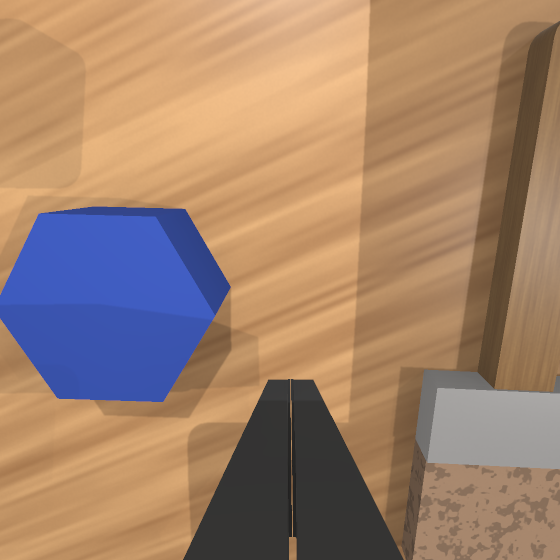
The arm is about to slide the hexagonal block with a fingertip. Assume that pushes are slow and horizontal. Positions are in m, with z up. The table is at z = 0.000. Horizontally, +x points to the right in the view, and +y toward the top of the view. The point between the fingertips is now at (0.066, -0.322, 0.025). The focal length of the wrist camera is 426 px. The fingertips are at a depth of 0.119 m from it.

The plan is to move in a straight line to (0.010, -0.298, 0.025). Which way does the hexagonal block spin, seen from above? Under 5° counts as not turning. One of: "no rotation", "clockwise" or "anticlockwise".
clockwise
